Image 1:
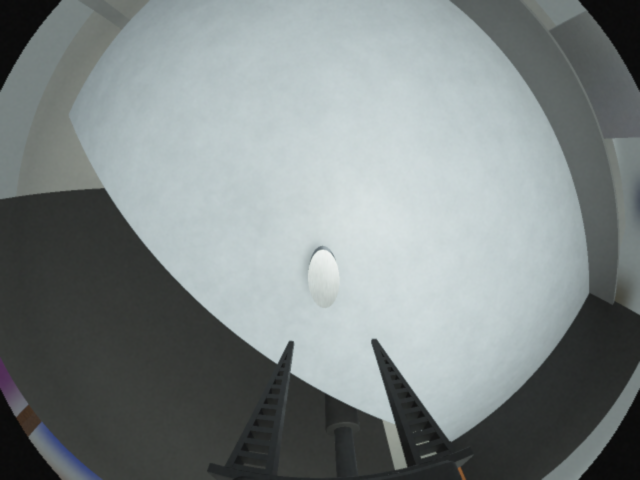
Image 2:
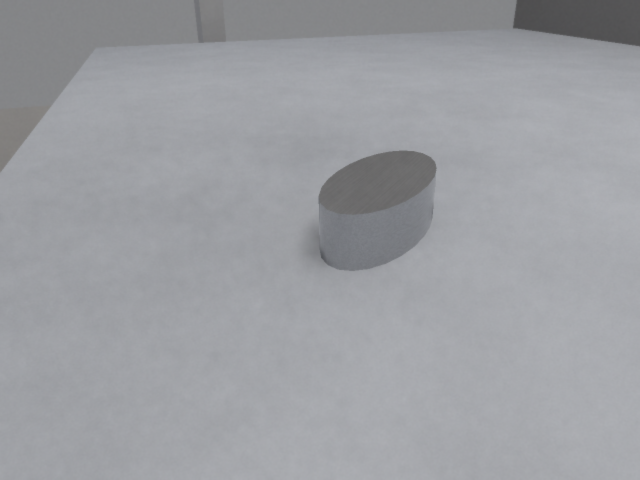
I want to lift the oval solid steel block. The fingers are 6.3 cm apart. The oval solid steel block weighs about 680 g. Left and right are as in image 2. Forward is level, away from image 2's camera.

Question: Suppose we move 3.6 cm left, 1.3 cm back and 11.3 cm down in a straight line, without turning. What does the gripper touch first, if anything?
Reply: Nothing
